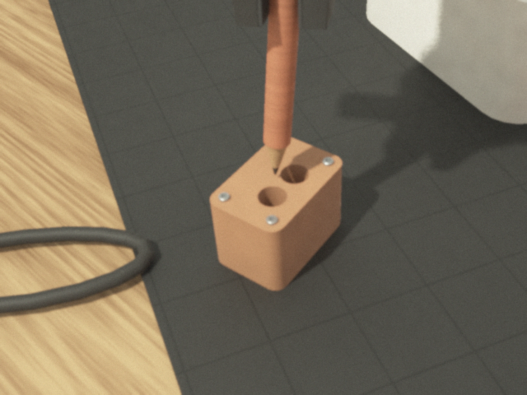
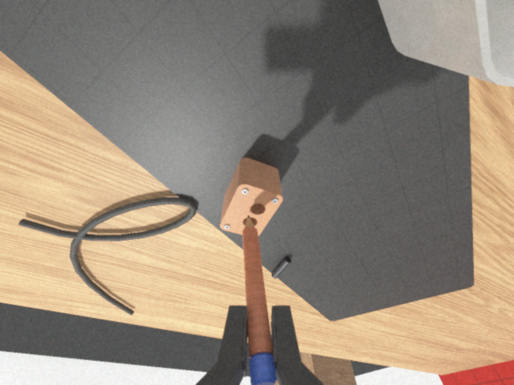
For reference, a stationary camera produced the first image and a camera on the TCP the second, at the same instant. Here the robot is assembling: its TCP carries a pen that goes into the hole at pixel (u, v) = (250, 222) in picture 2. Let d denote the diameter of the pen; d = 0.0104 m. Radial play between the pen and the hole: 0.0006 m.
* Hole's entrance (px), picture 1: (272, 196)
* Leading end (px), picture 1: (275, 173)
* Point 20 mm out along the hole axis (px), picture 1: (269, 157)
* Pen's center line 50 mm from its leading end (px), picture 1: (281, 63)
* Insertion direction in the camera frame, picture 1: [0.05, 0.72, 0.69]
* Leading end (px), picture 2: (248, 215)
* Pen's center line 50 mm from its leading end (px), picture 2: (254, 276)
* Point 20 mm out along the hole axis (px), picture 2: (249, 243)
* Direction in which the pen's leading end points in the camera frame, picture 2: [-0.10, -0.61, 0.79]
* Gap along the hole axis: 2.5 mm
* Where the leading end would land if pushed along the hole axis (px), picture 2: (248, 213)
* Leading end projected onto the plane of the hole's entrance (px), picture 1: (275, 178)
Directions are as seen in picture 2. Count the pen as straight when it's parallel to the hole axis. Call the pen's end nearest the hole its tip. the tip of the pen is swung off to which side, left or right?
left
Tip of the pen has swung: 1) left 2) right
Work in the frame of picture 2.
1
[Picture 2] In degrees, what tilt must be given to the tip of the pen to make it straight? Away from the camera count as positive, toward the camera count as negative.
-3°
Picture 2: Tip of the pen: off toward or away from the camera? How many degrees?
Away, 3°
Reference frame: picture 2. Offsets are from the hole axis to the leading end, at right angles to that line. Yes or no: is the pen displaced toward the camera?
Yes
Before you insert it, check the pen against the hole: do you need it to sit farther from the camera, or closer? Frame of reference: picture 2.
Farther
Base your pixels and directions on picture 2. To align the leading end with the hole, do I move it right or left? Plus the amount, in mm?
Right, 1.3 mm
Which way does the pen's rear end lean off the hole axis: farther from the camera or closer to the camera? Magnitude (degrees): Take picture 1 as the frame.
Farther, 2°
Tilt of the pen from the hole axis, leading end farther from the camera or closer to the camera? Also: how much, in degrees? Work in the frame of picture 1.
Closer, 2°
